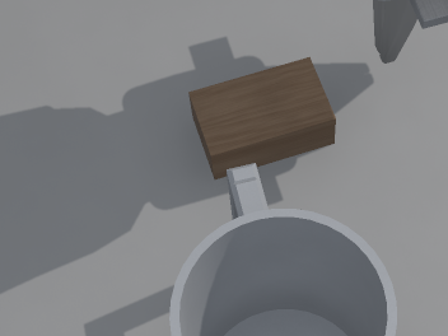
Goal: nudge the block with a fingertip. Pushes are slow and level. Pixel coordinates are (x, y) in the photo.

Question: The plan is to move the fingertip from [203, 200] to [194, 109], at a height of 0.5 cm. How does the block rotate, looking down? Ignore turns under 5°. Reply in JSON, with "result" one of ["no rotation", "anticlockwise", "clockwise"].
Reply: {"result": "clockwise"}
